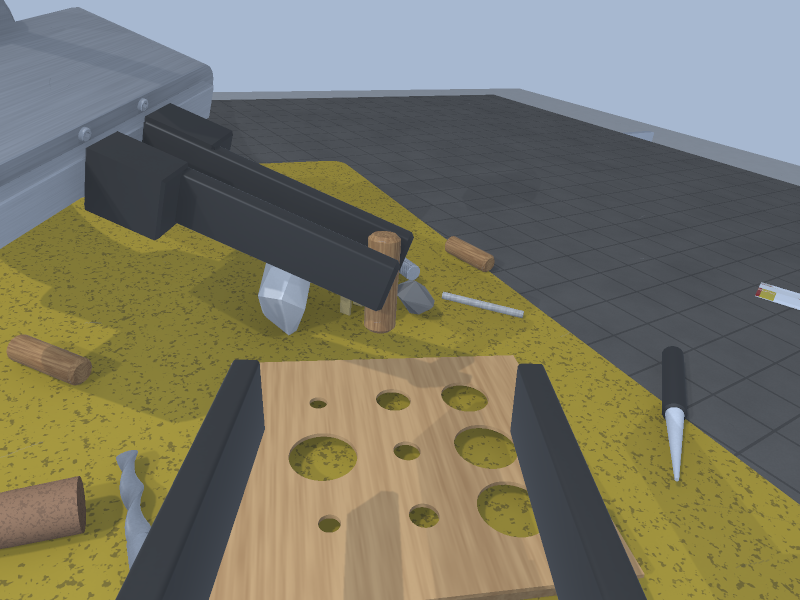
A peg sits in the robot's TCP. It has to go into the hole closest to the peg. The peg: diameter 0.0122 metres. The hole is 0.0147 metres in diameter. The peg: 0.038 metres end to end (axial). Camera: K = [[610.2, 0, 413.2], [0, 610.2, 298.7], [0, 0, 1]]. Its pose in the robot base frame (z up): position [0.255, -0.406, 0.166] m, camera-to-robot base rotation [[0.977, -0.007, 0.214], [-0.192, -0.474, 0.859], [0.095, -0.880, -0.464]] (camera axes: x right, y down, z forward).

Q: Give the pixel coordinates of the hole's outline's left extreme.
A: (376, 398)

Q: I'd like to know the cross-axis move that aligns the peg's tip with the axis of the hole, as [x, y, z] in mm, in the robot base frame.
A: [8.4, -0.2, 0.0]

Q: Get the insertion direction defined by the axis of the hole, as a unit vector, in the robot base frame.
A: [0.00, 0.00, -1.00]

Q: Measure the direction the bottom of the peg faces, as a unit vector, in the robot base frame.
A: [0.00, -0.10, -0.99]

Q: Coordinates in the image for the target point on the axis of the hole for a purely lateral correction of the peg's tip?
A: (400, 328)

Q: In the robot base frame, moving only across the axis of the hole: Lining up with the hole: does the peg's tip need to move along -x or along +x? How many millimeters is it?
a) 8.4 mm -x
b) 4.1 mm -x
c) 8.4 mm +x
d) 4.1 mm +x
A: c

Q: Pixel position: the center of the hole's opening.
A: (393, 399)

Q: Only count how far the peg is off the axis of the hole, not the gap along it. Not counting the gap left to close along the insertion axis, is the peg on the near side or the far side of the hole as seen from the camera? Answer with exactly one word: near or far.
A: near

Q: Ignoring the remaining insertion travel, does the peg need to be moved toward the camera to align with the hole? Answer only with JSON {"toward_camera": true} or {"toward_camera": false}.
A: {"toward_camera": false}

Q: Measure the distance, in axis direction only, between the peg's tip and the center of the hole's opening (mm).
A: 35.0

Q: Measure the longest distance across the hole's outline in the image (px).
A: 35

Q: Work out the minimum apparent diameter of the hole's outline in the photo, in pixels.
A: 21

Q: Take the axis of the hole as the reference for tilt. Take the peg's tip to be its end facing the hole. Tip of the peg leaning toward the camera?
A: Yes

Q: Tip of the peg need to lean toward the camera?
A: No

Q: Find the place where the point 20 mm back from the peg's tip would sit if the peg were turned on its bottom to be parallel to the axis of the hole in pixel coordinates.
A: (383, 283)

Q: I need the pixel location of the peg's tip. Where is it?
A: (379, 328)

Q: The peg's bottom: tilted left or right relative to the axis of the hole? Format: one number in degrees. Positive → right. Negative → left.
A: 1.3

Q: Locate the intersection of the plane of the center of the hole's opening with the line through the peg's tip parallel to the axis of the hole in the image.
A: (373, 400)

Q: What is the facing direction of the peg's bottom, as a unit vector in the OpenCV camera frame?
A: [-0.07, 0.92, 0.37]

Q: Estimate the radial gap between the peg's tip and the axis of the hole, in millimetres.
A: 8.4

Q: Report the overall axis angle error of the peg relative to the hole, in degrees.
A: 6.0
